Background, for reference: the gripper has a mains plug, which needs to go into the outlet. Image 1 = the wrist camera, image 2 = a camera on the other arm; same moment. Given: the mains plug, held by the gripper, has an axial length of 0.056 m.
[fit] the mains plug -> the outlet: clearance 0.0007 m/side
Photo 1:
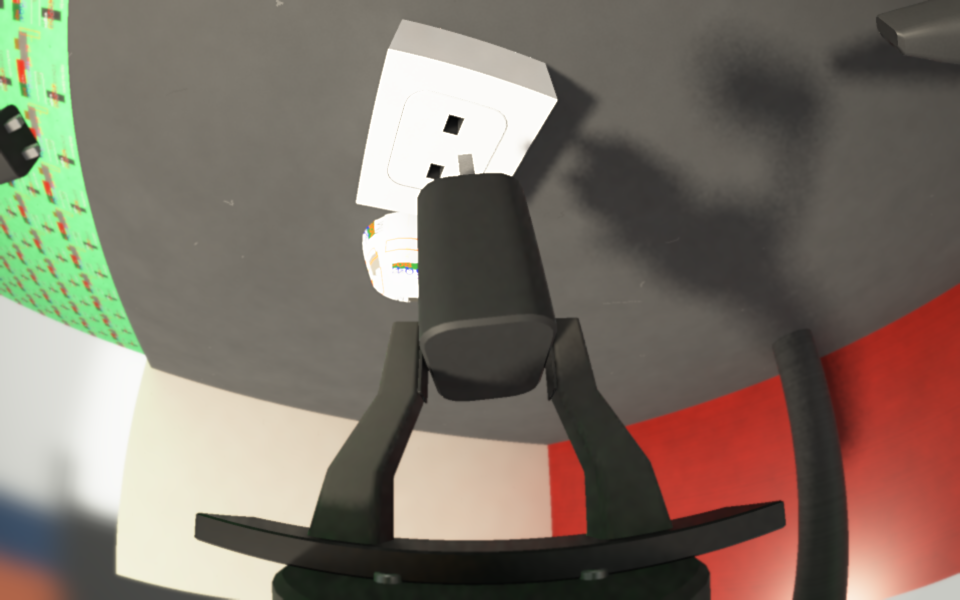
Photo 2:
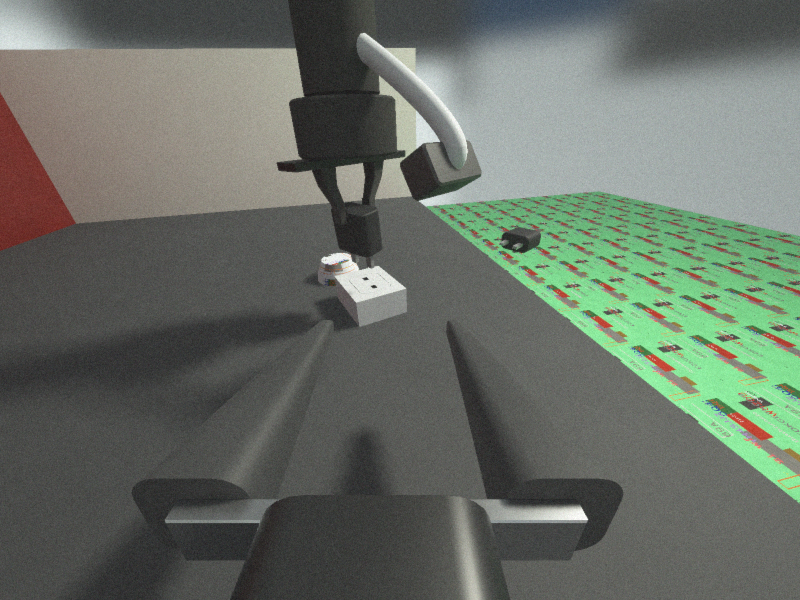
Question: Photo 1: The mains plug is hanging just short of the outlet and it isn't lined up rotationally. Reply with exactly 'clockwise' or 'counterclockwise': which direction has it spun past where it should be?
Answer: counterclockwise
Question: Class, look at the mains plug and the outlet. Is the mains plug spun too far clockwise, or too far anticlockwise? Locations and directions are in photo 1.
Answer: anticlockwise
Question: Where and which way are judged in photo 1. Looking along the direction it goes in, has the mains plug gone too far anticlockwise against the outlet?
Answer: Yes
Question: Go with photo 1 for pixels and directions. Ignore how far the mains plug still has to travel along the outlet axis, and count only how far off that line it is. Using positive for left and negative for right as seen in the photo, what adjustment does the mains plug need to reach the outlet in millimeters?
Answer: +8.1 mm
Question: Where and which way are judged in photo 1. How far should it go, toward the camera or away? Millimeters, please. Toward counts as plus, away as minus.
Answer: -3.4 mm
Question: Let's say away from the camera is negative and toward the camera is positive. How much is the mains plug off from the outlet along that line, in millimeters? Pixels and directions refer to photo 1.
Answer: +3.4 mm
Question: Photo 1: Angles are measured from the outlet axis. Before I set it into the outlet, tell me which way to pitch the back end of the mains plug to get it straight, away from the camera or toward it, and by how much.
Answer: Away from the camera by 2°
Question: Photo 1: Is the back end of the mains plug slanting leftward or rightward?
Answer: It slants rightward.
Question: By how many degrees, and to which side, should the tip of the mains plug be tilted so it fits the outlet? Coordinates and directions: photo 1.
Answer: 5° to the right
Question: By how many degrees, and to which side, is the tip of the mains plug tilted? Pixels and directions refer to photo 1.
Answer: 5° to the left
